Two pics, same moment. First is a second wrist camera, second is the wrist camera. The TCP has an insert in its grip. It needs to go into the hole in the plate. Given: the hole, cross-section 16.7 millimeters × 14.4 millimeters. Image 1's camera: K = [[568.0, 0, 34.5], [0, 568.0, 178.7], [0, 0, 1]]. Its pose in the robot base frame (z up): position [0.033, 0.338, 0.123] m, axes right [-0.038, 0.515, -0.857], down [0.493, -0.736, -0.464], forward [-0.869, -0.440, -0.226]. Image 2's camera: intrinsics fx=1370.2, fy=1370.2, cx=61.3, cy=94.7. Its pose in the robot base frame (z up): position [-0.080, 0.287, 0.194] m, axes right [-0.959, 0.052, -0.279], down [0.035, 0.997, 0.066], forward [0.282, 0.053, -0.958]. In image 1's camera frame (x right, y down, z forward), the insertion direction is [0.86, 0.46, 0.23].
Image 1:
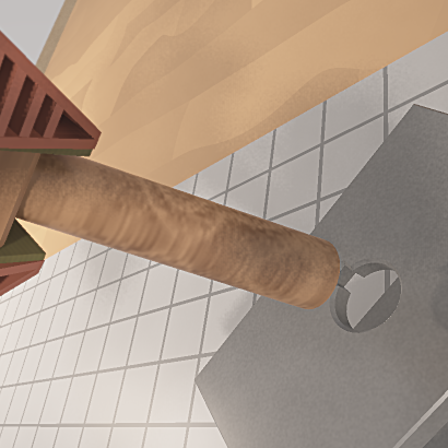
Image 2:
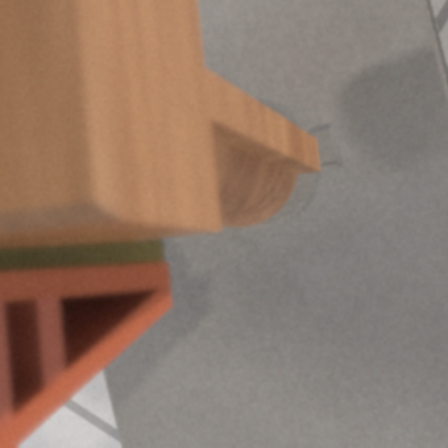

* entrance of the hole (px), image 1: [363, 294]
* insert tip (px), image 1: [312, 273]
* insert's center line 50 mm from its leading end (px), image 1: [72, 194]
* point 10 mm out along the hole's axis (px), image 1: [325, 272]
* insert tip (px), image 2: [235, 164]
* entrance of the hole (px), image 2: [254, 164]
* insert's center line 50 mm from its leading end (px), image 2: [111, 120]
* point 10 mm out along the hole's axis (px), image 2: [241, 174]
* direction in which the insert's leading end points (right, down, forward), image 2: [0.31, 0.12, 0.94]
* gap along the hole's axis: 12 mm
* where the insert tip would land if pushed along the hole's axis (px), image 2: [251, 153]
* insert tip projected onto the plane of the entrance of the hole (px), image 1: [358, 300]
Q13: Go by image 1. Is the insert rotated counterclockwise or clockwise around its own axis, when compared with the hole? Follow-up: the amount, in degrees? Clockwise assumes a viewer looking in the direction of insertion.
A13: clockwise, 6°
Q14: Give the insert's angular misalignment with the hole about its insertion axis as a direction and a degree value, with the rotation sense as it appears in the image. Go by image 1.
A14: clockwise 6 deg
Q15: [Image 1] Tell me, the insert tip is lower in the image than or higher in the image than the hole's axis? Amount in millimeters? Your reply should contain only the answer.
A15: lower, 1 mm
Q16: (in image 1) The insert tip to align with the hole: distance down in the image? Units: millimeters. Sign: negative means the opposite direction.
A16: -1
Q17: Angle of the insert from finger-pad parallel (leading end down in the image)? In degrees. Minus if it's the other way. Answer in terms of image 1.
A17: 0
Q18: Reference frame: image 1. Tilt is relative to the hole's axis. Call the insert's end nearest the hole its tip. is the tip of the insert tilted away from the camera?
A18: no
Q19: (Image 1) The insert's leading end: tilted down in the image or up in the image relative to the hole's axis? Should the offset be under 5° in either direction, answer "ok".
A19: up
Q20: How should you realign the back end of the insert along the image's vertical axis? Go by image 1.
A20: Tilt it up
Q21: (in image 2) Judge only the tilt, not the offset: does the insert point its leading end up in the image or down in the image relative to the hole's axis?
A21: down
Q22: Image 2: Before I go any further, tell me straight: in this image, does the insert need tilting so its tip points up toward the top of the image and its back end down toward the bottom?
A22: Yes
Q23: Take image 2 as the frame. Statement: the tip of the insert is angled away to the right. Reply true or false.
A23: true
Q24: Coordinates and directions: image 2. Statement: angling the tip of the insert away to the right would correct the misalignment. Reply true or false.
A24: false
